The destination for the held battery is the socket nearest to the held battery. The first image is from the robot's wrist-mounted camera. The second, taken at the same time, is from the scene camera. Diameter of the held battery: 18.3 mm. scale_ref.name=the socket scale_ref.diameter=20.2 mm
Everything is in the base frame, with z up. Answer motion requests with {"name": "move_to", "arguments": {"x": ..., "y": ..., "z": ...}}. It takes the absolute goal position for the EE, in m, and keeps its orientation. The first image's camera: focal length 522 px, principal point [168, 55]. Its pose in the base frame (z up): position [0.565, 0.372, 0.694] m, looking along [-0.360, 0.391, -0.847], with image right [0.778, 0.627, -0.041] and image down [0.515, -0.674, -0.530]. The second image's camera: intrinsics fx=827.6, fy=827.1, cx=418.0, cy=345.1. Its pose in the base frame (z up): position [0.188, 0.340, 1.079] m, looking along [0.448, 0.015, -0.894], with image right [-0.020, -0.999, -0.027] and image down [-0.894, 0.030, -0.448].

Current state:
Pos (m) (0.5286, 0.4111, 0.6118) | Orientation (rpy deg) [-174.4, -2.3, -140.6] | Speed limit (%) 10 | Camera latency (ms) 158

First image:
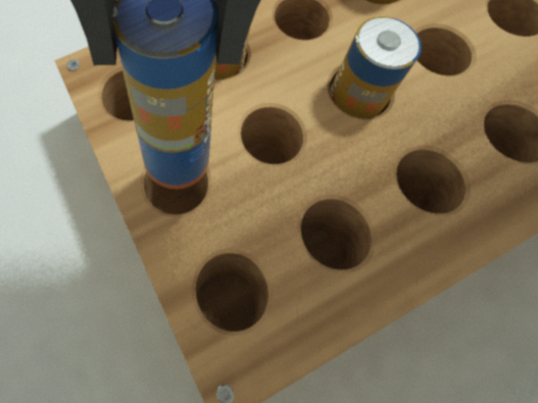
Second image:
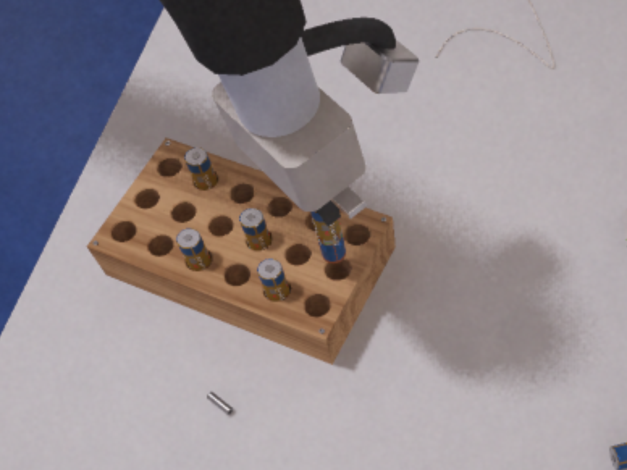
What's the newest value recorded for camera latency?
158 ms

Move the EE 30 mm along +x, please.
{"name": "move_to", "arguments": {"x": 0.5586, "y": 0.4111, "z": 0.6118}}
